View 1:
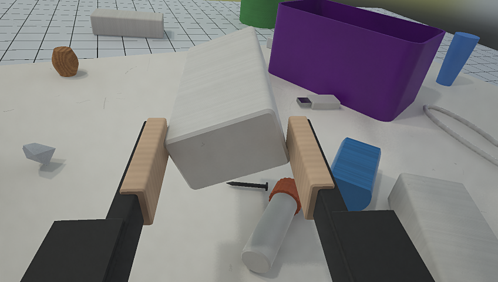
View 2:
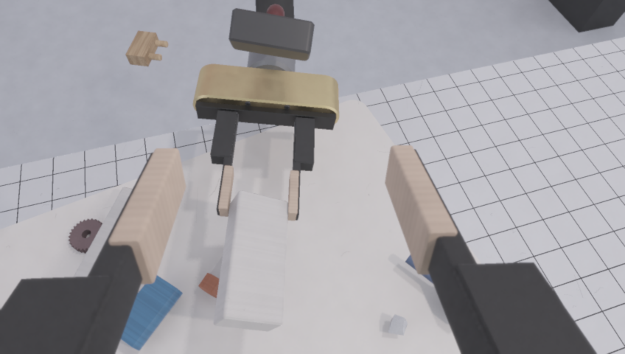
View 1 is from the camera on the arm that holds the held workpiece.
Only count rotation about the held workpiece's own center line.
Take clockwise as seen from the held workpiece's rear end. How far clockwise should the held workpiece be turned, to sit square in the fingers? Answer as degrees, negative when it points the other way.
19.9
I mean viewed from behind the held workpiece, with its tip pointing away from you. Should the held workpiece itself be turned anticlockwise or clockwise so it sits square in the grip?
Clockwise
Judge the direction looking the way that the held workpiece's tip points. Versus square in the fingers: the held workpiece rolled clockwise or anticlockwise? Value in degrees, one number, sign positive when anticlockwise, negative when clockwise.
19.9
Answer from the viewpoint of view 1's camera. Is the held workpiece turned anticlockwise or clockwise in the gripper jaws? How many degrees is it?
19.9 deg anticlockwise
